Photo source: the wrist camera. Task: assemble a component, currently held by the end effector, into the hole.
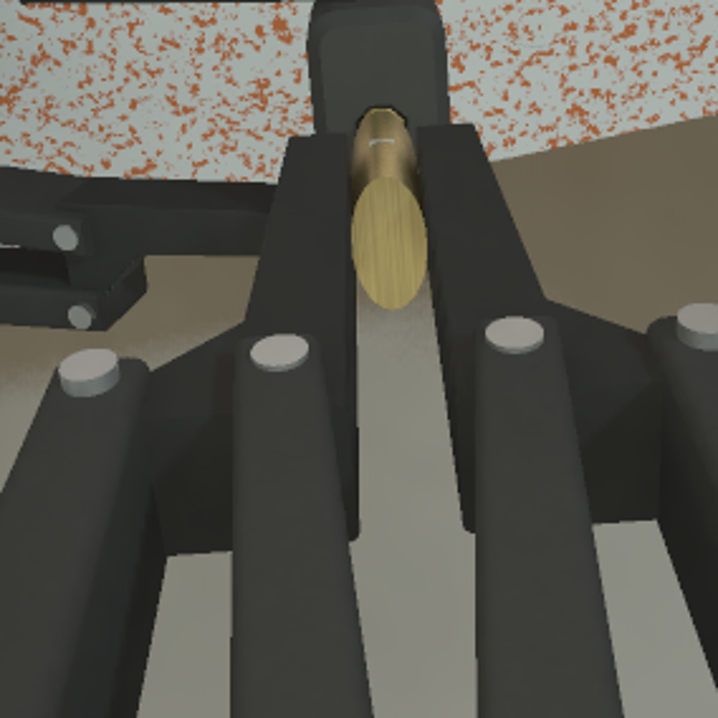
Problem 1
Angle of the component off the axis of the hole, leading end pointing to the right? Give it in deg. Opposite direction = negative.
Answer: 0
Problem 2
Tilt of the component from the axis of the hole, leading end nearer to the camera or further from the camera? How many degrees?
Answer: 0 deg
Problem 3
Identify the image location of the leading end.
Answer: x=381, y=128
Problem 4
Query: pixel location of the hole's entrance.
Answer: x=381, y=130
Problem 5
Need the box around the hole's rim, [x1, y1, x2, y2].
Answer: [356, 106, 407, 154]
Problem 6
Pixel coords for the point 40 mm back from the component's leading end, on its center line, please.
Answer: x=388, y=236
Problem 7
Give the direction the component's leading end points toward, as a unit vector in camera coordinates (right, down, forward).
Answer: [-0.02, -0.34, 0.94]
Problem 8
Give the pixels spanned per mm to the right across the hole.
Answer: 6.8
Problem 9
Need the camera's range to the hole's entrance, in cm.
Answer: 16.7 cm
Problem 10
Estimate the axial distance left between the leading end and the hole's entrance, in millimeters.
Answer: 0.2 mm
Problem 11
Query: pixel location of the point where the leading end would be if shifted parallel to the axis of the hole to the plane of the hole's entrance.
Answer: x=381, y=128
